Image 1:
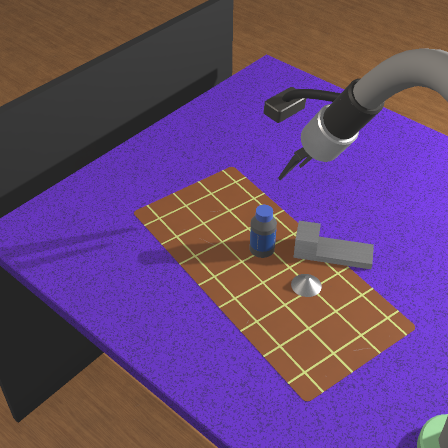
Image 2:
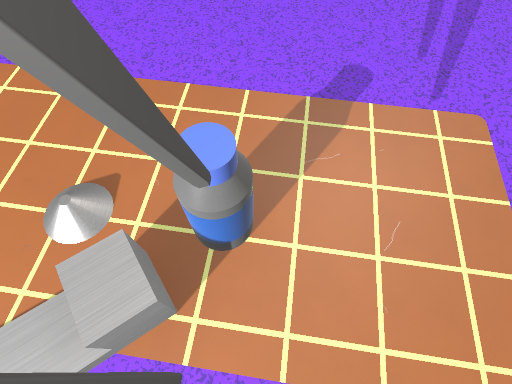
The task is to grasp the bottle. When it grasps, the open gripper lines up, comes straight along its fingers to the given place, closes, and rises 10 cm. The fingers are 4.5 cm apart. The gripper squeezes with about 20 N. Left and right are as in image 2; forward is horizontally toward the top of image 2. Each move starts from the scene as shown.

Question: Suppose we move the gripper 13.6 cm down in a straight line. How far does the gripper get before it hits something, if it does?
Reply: About 12.6 cm

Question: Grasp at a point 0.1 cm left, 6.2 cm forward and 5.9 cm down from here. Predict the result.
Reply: It's held firmly, and lifts cleanly.

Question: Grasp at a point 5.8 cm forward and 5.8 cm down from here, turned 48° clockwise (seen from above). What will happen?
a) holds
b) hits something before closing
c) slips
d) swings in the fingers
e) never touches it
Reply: a

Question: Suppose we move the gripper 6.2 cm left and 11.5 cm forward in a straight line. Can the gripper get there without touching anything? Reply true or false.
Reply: true

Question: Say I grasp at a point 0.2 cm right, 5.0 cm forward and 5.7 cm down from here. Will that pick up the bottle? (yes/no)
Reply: no

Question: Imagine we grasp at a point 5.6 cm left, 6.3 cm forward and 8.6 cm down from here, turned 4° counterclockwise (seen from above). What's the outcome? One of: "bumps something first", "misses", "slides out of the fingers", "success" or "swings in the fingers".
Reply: bumps something first

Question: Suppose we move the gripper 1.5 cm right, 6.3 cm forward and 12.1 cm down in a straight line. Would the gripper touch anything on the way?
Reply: Yes.

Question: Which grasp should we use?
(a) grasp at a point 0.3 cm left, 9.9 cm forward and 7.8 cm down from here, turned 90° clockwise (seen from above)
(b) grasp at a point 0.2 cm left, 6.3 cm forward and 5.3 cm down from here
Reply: (b)

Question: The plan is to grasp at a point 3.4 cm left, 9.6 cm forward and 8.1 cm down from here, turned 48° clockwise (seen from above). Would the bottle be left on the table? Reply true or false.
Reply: true

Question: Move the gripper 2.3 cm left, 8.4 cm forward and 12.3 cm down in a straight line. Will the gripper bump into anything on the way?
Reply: Yes
